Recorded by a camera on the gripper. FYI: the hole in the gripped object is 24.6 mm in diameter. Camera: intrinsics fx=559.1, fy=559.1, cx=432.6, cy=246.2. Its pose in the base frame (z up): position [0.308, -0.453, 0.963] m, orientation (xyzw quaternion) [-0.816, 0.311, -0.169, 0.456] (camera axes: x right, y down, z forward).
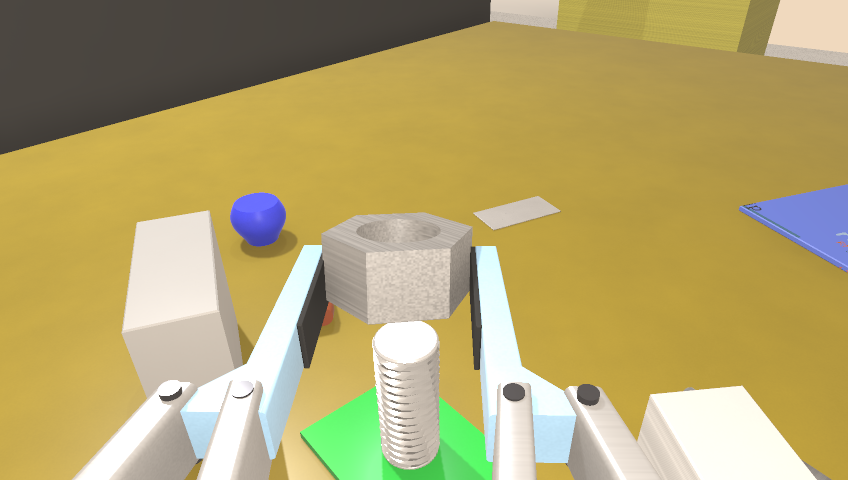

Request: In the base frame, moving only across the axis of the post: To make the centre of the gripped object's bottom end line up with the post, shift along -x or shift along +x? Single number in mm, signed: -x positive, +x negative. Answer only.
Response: -9
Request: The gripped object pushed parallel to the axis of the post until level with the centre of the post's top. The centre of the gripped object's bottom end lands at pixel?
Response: (402,365)
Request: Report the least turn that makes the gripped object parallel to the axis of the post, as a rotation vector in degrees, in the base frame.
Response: [10, -10, 0]
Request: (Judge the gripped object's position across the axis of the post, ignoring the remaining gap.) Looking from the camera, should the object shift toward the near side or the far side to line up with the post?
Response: Far side
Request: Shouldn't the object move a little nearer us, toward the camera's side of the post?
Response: No
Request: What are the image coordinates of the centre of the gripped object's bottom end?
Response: (399,294)
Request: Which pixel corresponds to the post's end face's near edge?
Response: (406,360)
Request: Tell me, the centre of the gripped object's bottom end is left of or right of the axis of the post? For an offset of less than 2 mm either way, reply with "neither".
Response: neither
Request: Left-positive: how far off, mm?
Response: 1 mm
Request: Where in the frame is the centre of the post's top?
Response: (405,338)
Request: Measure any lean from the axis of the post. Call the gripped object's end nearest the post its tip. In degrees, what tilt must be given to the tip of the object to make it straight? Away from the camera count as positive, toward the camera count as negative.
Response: +13.9°
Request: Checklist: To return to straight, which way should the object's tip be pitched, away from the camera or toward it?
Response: The tip should be pitched 13.9° away from the camera.
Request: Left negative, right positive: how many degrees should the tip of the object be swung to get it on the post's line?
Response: 1.9°
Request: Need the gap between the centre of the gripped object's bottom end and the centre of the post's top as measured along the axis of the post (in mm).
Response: 29
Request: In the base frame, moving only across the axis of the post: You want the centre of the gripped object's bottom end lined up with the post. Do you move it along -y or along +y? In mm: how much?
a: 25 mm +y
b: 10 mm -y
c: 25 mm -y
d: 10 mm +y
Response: d
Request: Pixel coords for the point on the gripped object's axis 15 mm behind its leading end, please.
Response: (398,247)
